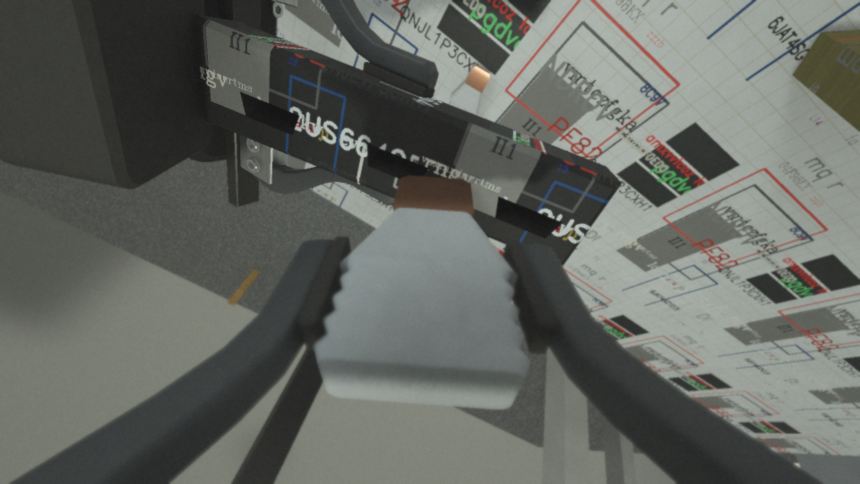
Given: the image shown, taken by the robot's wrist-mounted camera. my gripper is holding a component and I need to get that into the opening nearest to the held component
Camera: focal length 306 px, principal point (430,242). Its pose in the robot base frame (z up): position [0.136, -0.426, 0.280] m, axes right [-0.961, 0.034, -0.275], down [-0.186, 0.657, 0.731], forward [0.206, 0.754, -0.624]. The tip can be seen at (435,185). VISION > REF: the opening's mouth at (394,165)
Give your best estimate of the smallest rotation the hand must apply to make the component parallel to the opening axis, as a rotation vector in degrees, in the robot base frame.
[8, 11, 4]

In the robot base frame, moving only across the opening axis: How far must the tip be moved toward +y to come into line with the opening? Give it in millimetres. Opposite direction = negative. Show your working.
Move to the right ≈ -11.1 mm, along [-1.00, -0.05, -0.05]
Move toward the bottom of the picture ≈ -3.8 mm, along [-0.06, 0.94, 0.33]
y: -11.1 × -0.05 + -3.8 × 0.94 = -3.0 mm
Final answer: -3.0

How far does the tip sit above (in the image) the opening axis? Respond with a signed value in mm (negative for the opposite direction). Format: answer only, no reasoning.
-3.8

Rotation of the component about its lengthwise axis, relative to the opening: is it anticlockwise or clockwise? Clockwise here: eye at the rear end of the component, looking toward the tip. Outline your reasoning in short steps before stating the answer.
Across its tip, its midline runs from (409,183) to (460,187)
Matched to the opening, that would run from (410,177) to (459,192)
So it's rolled about 14° anticlockwise
Final answer: anticlockwise

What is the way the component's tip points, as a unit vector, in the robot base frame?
[0.23, 0.19, -0.96]

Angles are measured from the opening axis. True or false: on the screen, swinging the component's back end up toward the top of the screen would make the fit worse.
False

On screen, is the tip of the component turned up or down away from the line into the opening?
up

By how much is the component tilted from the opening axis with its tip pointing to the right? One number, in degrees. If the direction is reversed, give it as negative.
-11

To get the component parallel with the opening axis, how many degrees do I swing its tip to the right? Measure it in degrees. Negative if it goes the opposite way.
+11

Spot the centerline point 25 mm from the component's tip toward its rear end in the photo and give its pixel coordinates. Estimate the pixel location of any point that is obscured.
(430,248)

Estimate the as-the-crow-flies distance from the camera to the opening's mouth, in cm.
8.2 cm

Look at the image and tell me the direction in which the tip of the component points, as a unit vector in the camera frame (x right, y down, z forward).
[0.05, -0.62, 0.78]

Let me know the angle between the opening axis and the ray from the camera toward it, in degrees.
25

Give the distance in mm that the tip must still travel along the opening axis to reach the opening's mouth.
1.5 mm

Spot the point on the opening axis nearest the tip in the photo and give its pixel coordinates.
(392,167)

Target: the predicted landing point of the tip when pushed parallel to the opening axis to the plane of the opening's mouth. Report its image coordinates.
(436,183)
